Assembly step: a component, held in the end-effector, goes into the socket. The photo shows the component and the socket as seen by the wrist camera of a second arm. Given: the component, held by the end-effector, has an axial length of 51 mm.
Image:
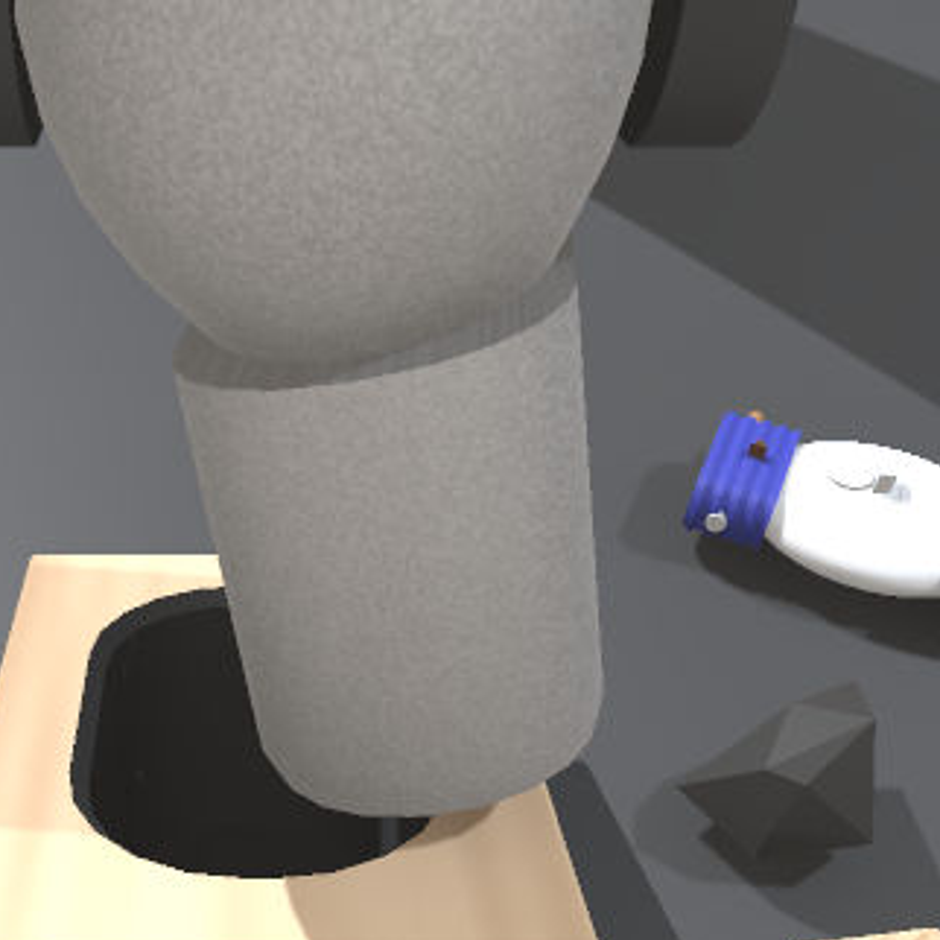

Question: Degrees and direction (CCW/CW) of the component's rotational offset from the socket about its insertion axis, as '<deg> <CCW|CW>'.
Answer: 9 CW

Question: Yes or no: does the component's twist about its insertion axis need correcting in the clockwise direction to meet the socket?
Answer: No

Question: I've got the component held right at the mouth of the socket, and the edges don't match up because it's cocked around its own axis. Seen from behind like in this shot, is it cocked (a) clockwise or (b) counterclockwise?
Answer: a

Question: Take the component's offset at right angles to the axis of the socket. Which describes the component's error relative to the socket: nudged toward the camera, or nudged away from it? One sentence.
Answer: It's nudged away from the camera.

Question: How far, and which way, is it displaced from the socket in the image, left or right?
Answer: 10.5 mm right

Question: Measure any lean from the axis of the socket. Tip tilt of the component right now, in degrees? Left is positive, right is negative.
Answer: -12°

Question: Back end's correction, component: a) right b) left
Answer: a
